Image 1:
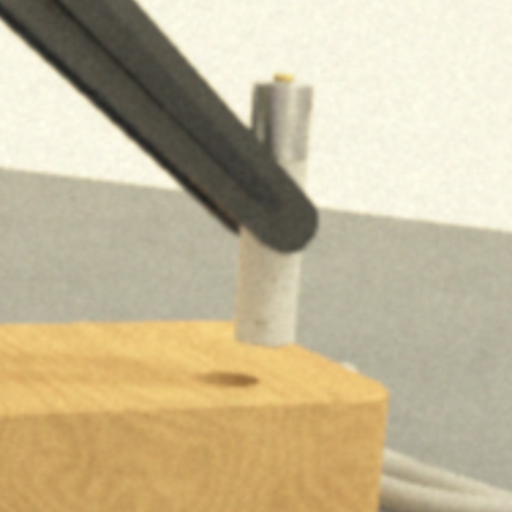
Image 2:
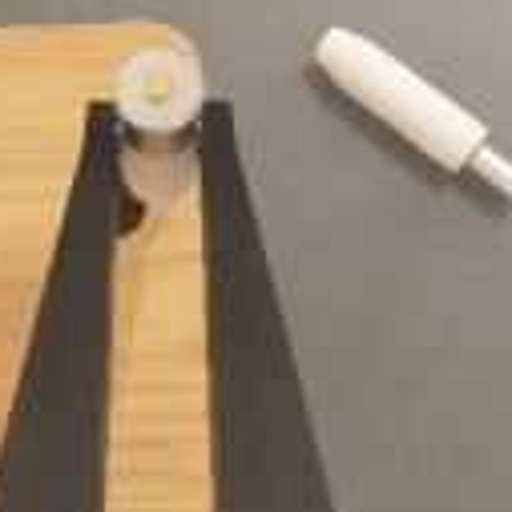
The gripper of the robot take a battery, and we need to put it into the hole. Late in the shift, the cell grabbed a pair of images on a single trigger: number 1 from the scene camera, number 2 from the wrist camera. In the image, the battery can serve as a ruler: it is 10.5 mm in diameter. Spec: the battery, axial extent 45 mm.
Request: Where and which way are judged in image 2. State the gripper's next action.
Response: Shift the battery 7 mm left and 3 mm down in the image. Then push it straight in.
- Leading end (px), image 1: [263, 341]
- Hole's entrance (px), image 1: [227, 378]
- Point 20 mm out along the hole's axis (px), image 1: [236, 267]
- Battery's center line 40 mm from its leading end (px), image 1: [281, 106]
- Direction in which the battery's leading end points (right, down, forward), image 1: [-0.06, 0.95, 0.30]
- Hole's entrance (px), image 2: [109, 200]
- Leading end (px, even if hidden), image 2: [159, 169]
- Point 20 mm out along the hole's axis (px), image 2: [104, 172]
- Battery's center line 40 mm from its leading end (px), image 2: [158, 96]
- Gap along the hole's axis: 8 mm
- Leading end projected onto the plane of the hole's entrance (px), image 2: [159, 181]
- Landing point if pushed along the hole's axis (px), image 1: [259, 388]
